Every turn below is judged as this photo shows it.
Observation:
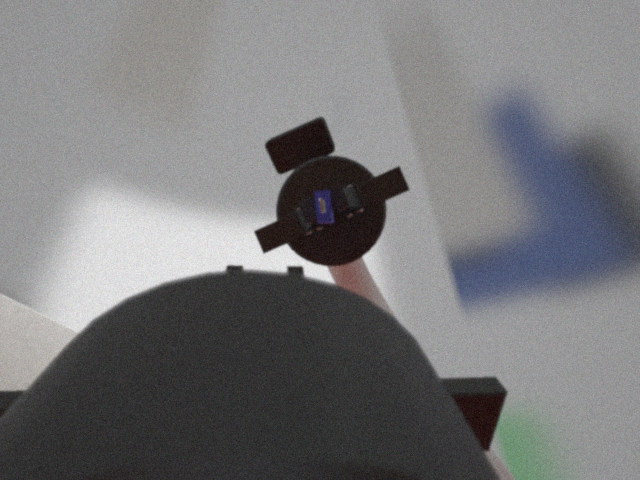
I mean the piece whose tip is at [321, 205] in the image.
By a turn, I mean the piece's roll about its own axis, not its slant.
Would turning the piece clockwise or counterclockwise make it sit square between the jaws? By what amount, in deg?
counterclockwise, 17°
